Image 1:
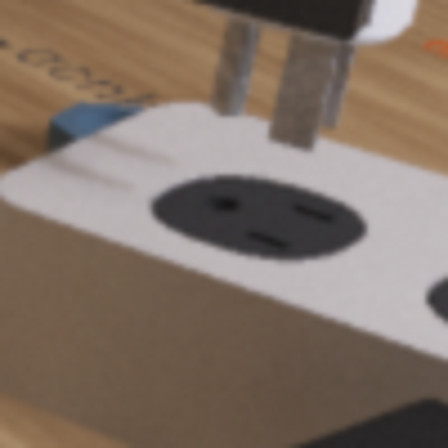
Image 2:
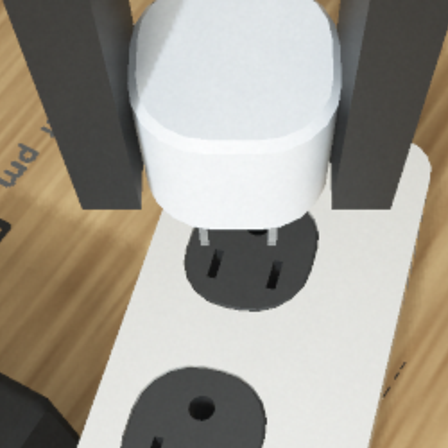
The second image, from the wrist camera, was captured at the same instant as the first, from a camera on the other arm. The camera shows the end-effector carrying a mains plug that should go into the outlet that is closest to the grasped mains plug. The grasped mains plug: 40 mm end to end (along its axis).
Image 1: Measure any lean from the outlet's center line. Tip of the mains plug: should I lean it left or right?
Right.
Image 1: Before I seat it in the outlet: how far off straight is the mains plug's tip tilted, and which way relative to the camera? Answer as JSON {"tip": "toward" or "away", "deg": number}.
{"tip": "toward", "deg": 4}
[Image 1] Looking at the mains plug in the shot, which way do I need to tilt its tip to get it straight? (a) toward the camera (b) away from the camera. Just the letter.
b
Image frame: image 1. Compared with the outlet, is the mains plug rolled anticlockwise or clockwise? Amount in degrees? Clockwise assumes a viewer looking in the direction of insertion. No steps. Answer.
15° anticlockwise
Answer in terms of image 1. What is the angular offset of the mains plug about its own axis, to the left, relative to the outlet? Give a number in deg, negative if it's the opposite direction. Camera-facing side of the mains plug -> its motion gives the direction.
-15
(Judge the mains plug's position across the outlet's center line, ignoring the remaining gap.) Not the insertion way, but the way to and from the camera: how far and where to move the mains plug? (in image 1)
1.2 mm farther from the camera
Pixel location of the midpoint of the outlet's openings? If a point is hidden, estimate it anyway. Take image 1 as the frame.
(257, 215)
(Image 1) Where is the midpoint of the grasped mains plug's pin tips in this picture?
(266, 124)
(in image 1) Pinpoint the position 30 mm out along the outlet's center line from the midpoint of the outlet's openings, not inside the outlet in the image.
(282, 8)
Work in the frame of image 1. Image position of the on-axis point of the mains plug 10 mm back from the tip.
(282, 54)
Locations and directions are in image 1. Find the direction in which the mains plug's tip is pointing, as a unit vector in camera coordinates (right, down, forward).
[-0.18, 0.92, 0.35]
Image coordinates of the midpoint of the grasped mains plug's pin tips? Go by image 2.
(238, 207)
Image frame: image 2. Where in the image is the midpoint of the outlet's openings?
(251, 248)
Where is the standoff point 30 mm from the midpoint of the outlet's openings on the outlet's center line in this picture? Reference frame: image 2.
(236, 150)
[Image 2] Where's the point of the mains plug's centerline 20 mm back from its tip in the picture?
(236, 142)
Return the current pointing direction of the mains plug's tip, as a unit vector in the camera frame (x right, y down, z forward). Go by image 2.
[0.00, 0.27, 0.96]
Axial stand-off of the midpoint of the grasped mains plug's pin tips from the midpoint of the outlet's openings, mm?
13.9 mm
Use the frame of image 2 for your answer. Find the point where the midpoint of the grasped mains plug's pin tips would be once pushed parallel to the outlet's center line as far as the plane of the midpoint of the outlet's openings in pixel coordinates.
(245, 248)
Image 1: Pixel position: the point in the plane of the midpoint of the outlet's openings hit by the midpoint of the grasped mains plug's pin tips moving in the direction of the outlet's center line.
(255, 218)
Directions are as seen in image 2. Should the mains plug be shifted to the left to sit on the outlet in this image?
No
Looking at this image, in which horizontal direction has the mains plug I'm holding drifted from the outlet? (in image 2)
To the left.
